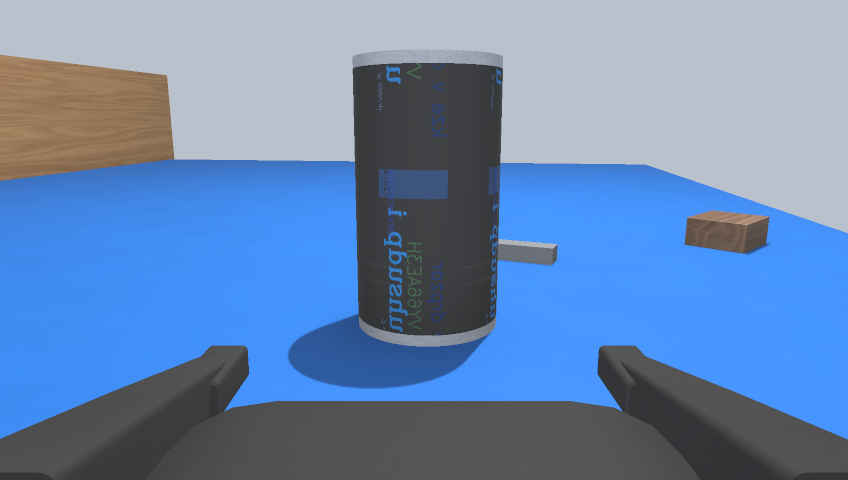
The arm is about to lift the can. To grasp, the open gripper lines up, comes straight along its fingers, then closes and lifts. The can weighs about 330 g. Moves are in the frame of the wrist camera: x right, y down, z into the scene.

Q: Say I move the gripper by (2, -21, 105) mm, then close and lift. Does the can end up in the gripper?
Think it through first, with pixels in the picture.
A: Open fingertips: (331, 255) and (524, 255)
Their height above the table: 42 mm
Way in: clear.
Between the pads: nothing. They close 6 mm short of it.
Answer: No.
